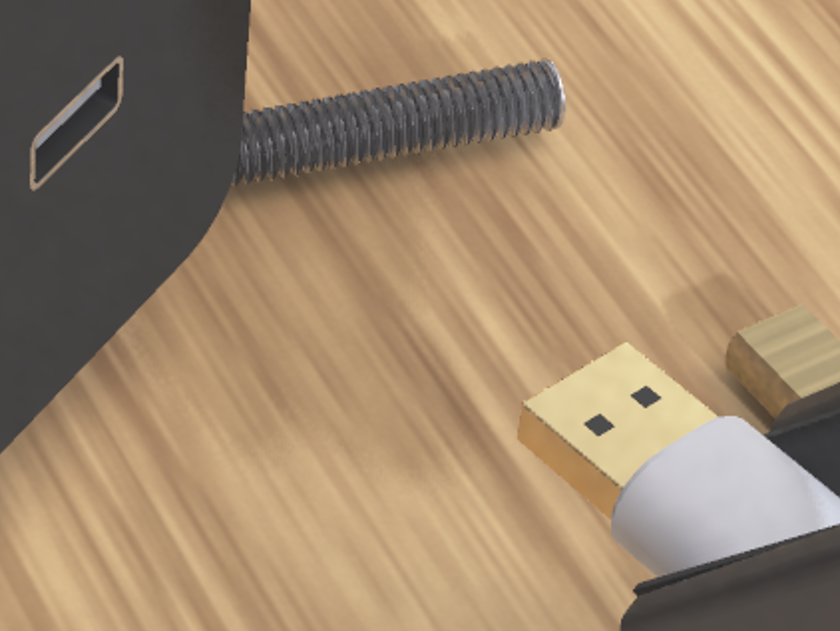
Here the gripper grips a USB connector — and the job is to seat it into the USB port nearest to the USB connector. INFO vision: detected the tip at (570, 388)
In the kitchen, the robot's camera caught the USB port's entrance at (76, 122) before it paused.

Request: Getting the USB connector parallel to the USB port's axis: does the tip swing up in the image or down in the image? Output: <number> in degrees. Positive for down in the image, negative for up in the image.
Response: 12.8

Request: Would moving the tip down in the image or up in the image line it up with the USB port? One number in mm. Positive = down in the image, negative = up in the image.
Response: -2.0

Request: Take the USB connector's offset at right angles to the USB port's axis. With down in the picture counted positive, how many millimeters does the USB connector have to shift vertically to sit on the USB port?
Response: -2.0 mm

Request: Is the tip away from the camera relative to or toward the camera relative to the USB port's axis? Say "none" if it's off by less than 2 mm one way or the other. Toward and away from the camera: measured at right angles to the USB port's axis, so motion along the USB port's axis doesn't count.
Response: Away

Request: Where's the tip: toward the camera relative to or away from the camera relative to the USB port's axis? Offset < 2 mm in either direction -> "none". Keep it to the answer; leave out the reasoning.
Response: Away

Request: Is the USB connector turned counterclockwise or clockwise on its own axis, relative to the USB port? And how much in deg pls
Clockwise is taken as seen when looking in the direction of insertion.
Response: Clockwise, 0.8 deg

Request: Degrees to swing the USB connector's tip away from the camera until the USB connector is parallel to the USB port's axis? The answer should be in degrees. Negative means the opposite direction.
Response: -12.1

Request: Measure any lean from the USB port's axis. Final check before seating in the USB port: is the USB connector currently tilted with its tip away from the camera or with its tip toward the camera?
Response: It is tilted with its tip 12.1° away from the camera.
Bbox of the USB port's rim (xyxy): [33, 59, 119, 186]
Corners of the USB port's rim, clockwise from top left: (34, 141), (119, 59), (117, 104), (33, 186)
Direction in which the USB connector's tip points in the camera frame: [-0.59, -0.56, 0.59]
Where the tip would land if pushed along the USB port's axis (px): (107, 163)
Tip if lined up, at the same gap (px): (552, 352)
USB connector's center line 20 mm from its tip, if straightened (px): (790, 495)
